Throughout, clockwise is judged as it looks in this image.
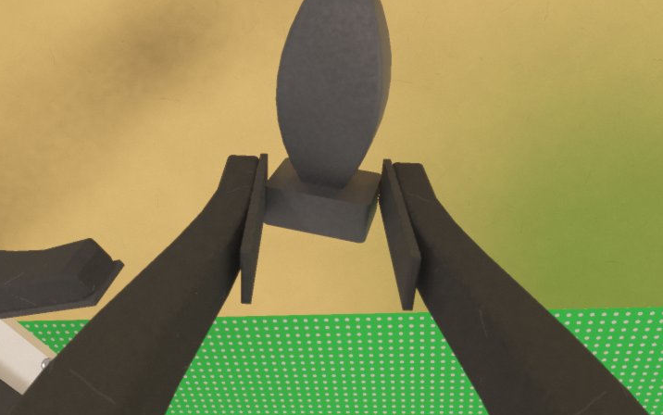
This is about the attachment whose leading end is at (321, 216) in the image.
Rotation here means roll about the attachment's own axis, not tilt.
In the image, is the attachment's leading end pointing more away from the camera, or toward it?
Away

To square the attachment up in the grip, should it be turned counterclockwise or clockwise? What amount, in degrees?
15° counterclockwise

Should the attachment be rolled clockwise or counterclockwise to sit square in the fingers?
Counterclockwise
